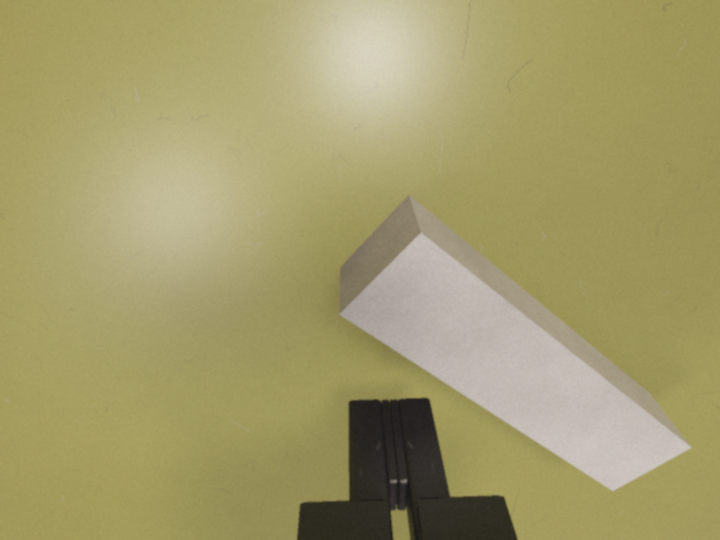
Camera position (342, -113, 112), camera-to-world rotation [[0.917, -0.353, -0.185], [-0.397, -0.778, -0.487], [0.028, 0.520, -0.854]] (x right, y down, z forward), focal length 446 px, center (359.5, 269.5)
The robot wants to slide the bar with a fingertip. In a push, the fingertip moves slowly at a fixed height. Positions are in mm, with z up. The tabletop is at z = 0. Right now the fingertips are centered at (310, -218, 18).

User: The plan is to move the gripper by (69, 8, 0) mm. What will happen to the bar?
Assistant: It slides, and turns clockwise by about 45° (seen from above).

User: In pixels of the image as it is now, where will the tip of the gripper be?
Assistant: (616, 319)

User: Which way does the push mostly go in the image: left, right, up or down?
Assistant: right

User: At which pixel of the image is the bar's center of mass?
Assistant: (523, 361)

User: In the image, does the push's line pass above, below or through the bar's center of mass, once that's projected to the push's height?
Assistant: Above it

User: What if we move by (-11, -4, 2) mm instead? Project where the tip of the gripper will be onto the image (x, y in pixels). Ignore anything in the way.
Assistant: (360, 436)

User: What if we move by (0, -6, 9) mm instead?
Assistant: (398, 449)

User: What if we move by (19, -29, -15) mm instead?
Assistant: (464, 413)
